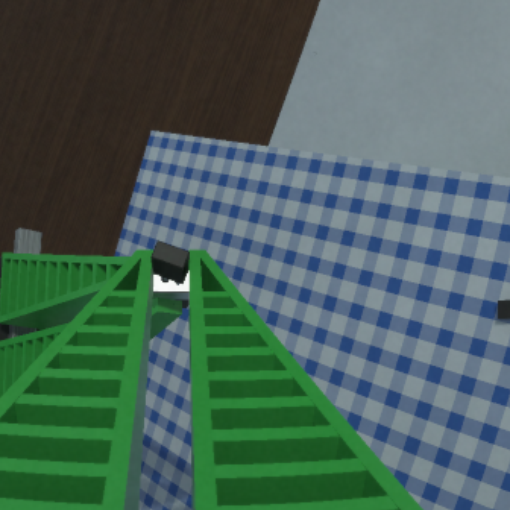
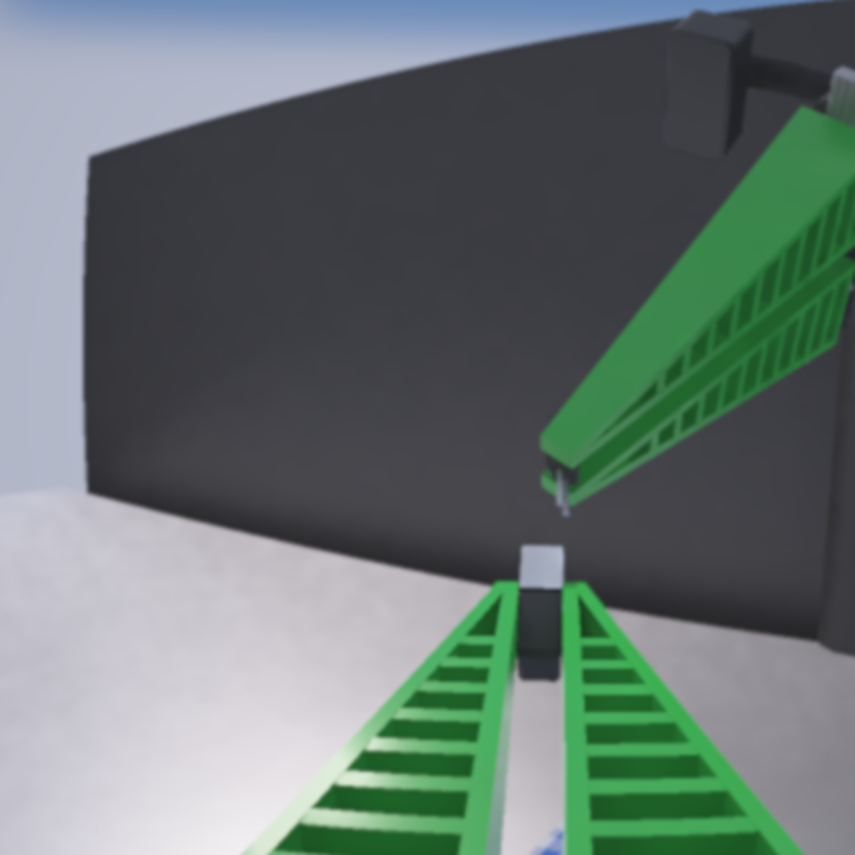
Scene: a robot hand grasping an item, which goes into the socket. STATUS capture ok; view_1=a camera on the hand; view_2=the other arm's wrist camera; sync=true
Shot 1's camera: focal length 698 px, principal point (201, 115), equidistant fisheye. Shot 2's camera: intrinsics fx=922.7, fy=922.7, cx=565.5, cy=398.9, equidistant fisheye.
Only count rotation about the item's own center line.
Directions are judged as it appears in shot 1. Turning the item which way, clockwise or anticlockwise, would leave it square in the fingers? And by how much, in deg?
20° anticlockwise
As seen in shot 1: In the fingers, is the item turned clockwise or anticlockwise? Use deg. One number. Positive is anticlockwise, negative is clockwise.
-20
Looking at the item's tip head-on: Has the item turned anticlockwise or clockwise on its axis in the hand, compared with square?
Anticlockwise
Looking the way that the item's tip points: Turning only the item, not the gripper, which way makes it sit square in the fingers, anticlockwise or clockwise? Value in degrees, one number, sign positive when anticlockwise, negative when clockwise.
20
